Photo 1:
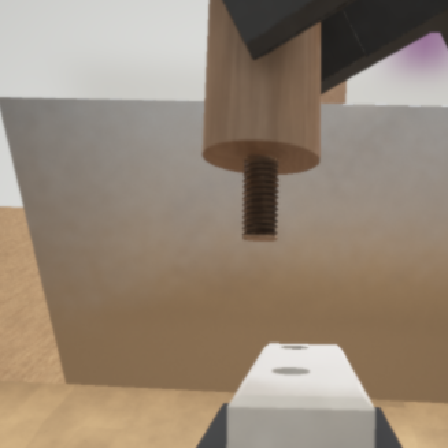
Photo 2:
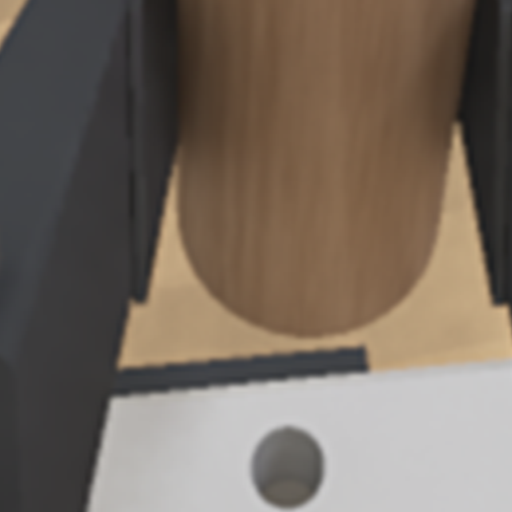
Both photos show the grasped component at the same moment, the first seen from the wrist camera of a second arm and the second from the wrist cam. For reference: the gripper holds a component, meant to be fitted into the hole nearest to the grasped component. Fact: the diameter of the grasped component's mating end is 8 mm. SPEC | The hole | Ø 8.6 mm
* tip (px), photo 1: [259, 239]
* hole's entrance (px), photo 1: [290, 371]
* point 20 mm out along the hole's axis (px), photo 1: [292, 279]
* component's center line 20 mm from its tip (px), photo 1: [262, 147]
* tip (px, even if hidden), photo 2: [302, 284]
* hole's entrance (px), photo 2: [287, 467]
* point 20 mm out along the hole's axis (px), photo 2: [288, 395]
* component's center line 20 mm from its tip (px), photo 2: [310, 186]
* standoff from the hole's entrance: 28 mm
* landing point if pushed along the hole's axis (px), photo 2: [300, 395]
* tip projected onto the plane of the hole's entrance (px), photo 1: [257, 368]

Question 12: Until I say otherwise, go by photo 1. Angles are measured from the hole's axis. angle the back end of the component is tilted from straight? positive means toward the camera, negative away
-2°

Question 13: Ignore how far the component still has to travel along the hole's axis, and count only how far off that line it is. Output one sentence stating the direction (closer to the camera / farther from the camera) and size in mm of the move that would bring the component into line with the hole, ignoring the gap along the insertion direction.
Move it 3 mm closer to the camera.

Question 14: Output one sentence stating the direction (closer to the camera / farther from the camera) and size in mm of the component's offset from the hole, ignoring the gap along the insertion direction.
The component is 3 mm farther from the camera.
